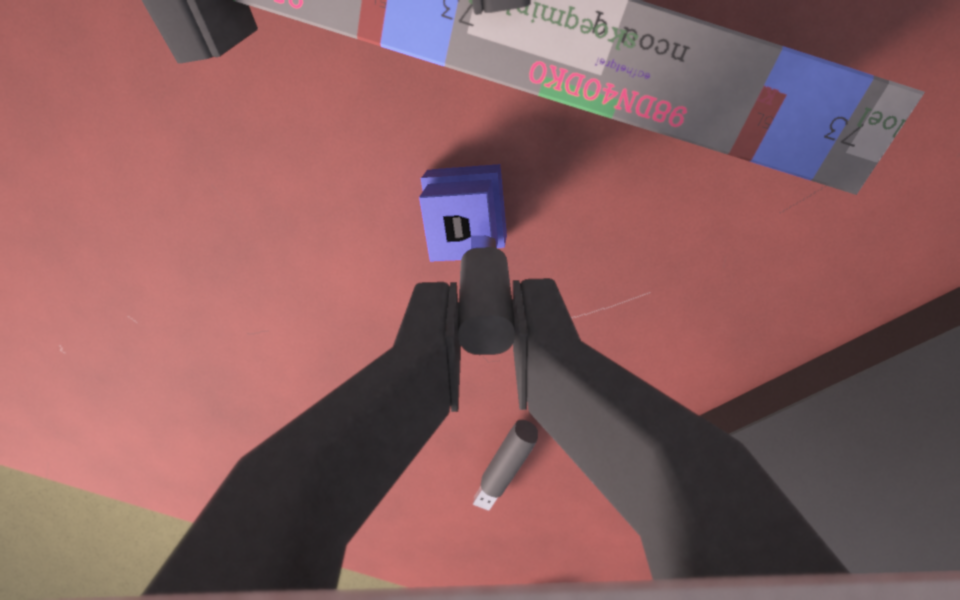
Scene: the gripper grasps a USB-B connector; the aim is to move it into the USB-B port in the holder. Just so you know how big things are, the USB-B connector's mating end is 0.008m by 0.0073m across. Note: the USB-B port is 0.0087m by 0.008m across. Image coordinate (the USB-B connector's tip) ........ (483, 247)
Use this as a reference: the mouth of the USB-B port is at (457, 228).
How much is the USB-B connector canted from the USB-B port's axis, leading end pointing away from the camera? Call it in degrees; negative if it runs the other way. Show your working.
Leading end at (483, 247)
30 mm back along its center line: (485, 294)
If it were straight, that would be at (470, 294)
The difference has a component of 4.6 px closer to the camera
At about 3.41 px/mm, that's 4.6 / 3.41 = 1.3 mm
Its tail end leans asin(1.3 / 30) = 2° that way, so its leading end points farther from the camera
Answer: +2
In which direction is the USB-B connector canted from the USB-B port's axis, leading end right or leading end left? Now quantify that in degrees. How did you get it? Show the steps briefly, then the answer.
Leading end at (483, 247)
30 mm back along its center line: (485, 294)
If it were straight, that would be at (470, 294)
The difference has a component of 14.1 px right
At about 3.92 px/mm, that's 14.1 / 3.92 = 3.6 mm
Its tail end leans asin(3.6 / 30) = 7° that way, so its leading end points left
Answer: 7° left
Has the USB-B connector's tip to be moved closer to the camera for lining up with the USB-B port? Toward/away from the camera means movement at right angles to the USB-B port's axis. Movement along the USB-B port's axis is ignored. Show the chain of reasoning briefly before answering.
Leading end at (483, 247), USB-B port at (457, 228)
Gap along the axis ≈ 3.8 mm
Pushed straight in, it lands at (485, 242)
Its miss has a component of 3.6 px farther from the camera
Scale that way ≈ 2.98 px/mm
Offset = 3.6 / 2.98 = 1.2 mm
Answer: yes
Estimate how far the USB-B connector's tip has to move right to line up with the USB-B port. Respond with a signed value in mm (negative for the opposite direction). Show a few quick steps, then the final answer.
Leading end at (483, 247), USB-B port at (457, 228)
Gap along the axis ≈ 3.8 mm
Pushed straight in, it lands at (485, 242)
Its miss has a component of 30.6 px right
Scale that way ≈ 3.25 px/mm
Offset = 30.6 / 3.25 = 9.4 mm
Answer: -9.4
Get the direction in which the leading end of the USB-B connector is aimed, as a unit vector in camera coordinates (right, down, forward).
[-0.01, -0.49, 0.87]
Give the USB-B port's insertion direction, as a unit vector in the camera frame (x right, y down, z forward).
[0.11, -0.49, 0.86]
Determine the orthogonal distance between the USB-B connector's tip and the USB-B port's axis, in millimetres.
9.5
